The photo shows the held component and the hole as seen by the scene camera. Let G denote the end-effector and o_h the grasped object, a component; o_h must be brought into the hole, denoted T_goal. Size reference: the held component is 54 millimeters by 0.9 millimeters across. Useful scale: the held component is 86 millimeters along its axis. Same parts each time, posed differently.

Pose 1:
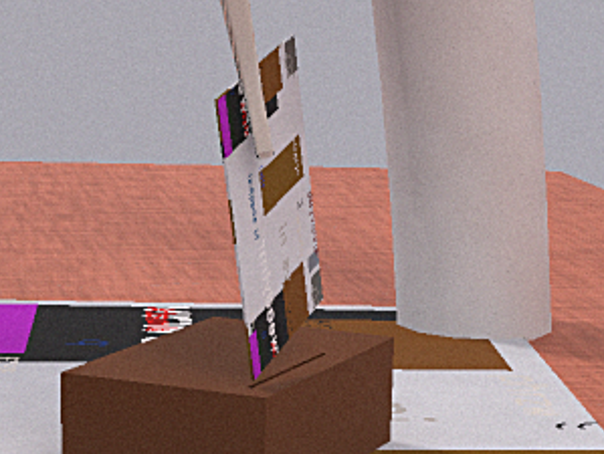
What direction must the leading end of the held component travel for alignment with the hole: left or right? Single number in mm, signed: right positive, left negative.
0.0

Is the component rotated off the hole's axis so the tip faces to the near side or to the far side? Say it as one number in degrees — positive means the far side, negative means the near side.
15

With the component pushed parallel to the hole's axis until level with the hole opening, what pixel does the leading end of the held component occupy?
(288, 369)

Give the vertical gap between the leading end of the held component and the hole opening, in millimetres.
9.8

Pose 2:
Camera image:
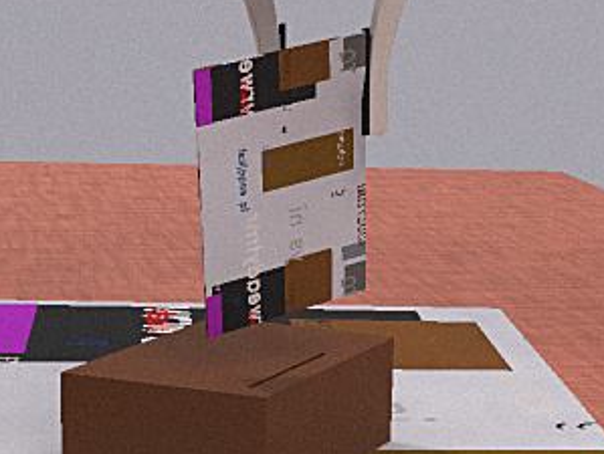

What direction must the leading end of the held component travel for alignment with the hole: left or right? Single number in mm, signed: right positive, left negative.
0.4

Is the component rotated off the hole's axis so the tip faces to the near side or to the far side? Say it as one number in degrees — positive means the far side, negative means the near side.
21

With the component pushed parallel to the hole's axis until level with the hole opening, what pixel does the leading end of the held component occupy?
(287, 367)

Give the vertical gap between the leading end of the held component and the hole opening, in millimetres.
16.7

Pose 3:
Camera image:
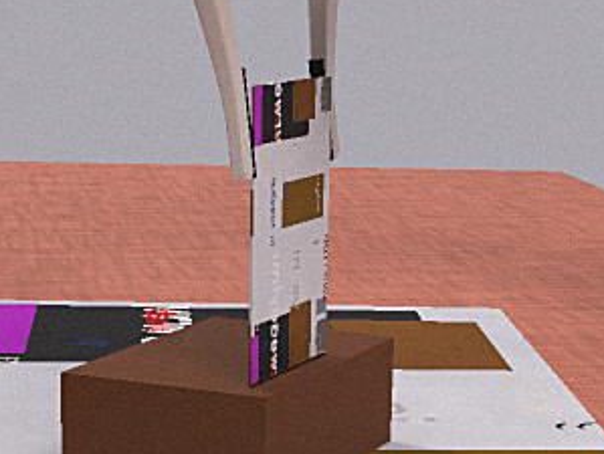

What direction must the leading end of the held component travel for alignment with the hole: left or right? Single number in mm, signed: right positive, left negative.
0.0

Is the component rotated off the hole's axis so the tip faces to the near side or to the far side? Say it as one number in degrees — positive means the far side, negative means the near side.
0

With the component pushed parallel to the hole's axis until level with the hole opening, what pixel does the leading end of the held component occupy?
(288, 369)

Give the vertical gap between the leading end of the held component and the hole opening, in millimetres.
0.8

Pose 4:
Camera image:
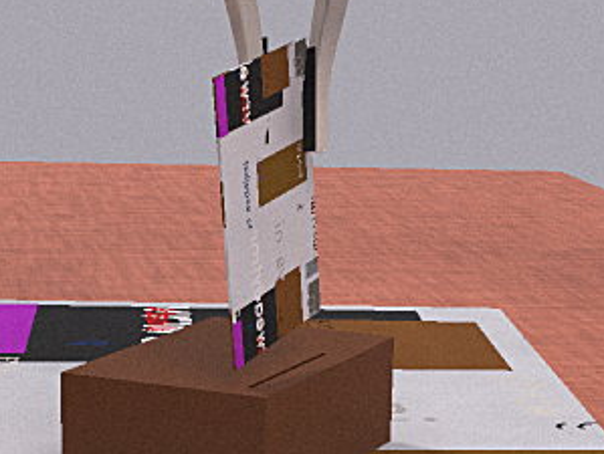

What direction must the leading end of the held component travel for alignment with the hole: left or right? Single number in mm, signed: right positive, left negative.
3.0

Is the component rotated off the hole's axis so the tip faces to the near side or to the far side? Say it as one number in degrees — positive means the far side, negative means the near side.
9

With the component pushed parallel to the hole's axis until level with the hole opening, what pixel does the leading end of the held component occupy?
(278, 370)

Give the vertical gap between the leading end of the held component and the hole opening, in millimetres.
9.6

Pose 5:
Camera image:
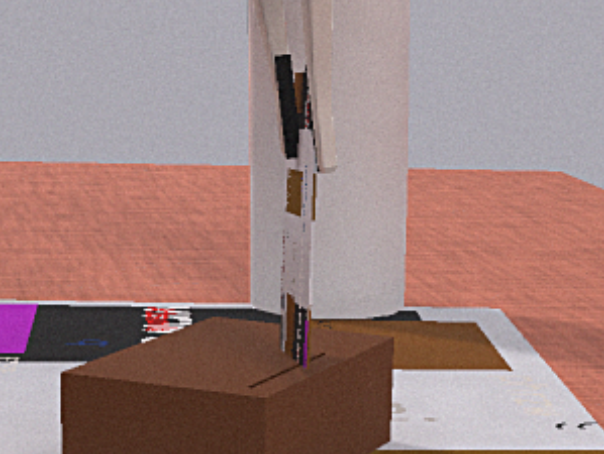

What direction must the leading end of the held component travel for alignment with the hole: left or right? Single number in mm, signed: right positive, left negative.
-1.5

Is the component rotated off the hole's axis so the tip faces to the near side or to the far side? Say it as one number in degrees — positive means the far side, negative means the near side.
-6

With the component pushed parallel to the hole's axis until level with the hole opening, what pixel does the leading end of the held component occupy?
(293, 367)

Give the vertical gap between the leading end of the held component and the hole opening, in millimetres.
2.9

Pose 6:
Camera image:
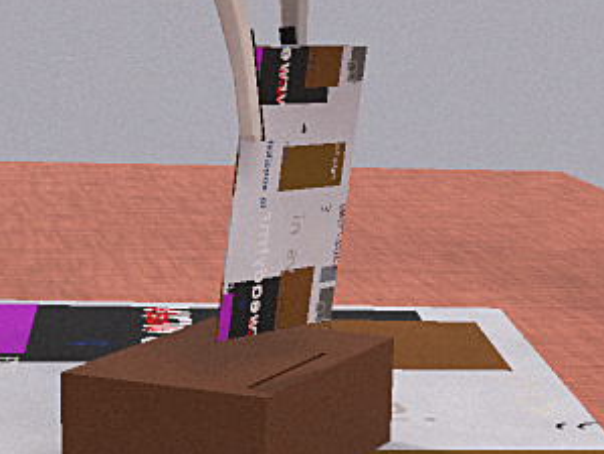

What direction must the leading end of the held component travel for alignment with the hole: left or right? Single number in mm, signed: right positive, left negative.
4.3

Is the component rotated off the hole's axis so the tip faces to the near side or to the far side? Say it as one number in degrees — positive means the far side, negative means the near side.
3

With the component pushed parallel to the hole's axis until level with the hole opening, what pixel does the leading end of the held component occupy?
(274, 368)

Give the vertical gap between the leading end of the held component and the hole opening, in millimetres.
11.8

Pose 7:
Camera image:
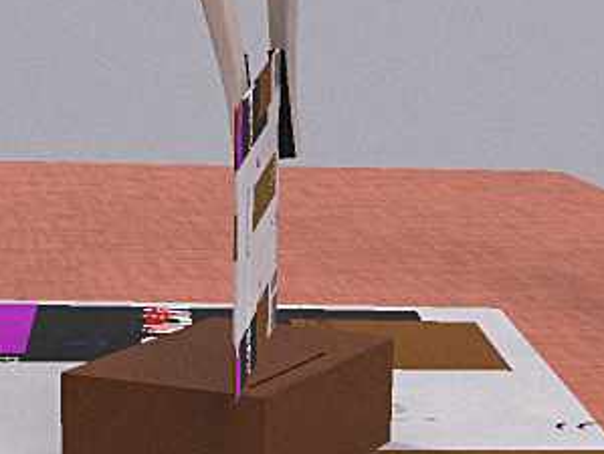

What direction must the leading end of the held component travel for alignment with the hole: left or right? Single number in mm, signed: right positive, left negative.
9.6

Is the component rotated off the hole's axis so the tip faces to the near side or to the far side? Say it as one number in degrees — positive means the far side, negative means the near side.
14

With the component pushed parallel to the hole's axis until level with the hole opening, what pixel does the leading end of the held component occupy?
(255, 386)

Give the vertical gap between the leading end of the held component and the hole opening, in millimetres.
7.6
